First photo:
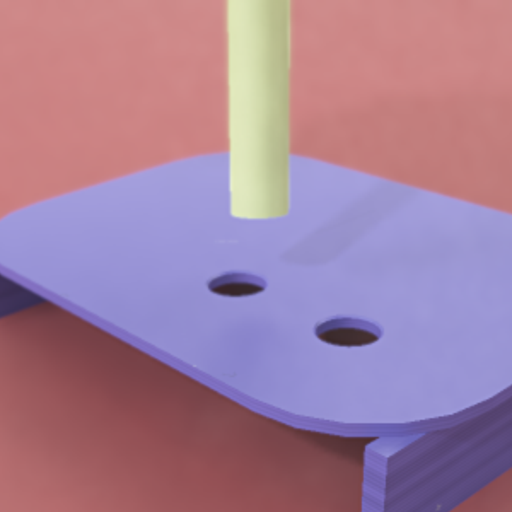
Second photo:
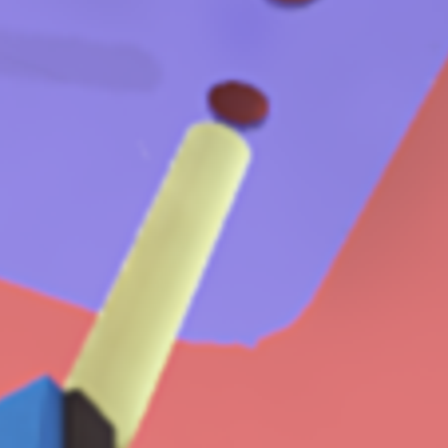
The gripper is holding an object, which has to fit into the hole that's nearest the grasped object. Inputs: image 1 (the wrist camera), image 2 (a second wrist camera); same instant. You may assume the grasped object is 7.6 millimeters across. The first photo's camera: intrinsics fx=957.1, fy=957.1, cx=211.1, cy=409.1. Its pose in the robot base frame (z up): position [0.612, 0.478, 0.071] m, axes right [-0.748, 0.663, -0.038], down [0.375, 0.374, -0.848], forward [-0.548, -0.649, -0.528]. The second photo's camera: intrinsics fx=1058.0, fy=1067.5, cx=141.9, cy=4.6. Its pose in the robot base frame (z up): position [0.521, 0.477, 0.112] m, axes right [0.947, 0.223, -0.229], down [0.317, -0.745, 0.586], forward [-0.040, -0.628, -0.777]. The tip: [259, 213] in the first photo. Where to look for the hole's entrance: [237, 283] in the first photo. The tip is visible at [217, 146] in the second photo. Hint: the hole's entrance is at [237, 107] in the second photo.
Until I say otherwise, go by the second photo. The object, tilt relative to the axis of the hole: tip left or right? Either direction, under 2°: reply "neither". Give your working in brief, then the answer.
Tip at [217, 146]
30 mm back along its center line: [114, 376]
If it were straight, that would be at [160, 373]
The difference has a component of 45.2 px left
At about 10.77 px/mm, that's 45.2 / 10.77 = 4.2 mm
Its back end leans asin(4.2 / 30) = 8° that way, so its tip points right
So: Right

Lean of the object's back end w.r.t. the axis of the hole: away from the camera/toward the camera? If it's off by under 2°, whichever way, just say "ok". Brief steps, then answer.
If it were straight, the object would be seen about 45° from end-on
It's seen about 52° from end-on
Its back end leans 52 - 45 = 7° away from the camera, so its tip points toward the camera
So: Away

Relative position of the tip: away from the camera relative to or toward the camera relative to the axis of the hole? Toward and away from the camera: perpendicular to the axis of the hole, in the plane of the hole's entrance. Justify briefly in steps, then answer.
The second photo: tip at [217, 146], hole at [237, 107]
The first photo: tip at [259, 213], hole at [237, 283]
Let g be the gap along the axis, d the offset away from the second photo's camera, and s the offset to the right in the second photo
s ≈ -1.2 mm
In the second photo it looks 4.8 mm out along the axis: 0.68 g + 0.73 d = 4.8
In the first photo it looks 3.2 mm across the axis (right is positive): -0.75 d - 0.67 s = 3.2
Solving: g = 10.5 mm, d = -3.2 mm
So: Toward

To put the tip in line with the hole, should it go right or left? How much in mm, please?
Right, 1.2 mm
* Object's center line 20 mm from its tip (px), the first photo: [259, 50]
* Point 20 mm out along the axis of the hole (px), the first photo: [233, 139]
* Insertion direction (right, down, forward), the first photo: [0.04, 0.85, 0.53]
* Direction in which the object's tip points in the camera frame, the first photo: [0.02, 0.93, 0.37]
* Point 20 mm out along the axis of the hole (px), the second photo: [207, 230]
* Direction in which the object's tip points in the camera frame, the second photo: [0.37, -0.63, 0.68]
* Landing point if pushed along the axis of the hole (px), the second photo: [232, 86]
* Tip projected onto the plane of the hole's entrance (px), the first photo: [260, 286]

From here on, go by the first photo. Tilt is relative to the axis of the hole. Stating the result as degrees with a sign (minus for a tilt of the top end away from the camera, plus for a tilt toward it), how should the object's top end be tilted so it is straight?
+10°

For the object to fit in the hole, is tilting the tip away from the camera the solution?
Yes

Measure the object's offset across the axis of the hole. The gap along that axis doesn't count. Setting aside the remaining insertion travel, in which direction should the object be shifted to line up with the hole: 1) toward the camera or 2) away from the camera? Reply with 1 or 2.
2

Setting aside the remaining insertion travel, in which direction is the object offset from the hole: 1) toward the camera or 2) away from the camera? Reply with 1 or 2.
1
